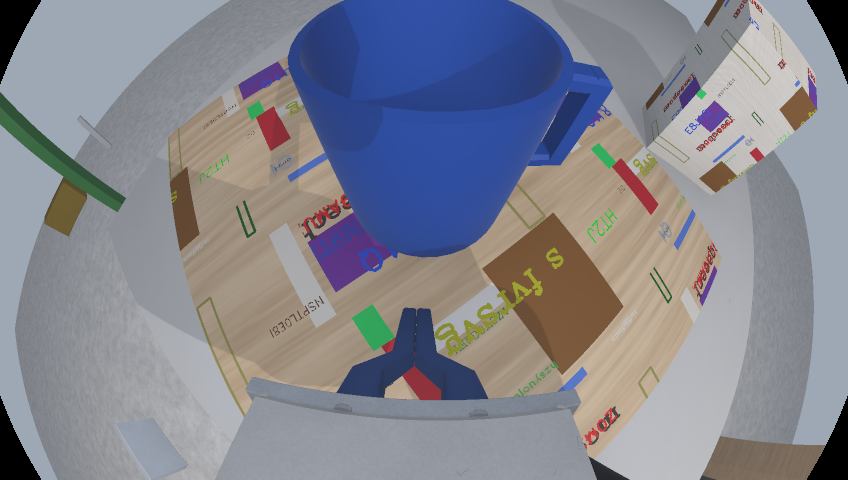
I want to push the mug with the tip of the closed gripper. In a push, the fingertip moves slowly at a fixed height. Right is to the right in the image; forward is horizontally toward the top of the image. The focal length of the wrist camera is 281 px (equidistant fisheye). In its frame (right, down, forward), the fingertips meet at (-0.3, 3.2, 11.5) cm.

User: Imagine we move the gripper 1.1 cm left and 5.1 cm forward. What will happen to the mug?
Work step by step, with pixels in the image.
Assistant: The push goes from (416, 317) to (393, 205).
In the image, it goes mostly up.
The center of mass is at (442, 135). Projected to the push's height, it's at (438, 171).
The push's line passes left of the center of mass.
Pushing up, left of the center of mass, turns it clockwise.
Answer: It slides, and turns clockwise by about 15° (seen from above).

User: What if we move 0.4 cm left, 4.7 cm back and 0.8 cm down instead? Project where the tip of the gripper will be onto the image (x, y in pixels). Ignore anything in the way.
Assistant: (407, 420)

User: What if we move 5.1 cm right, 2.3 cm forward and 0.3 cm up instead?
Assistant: (529, 261)
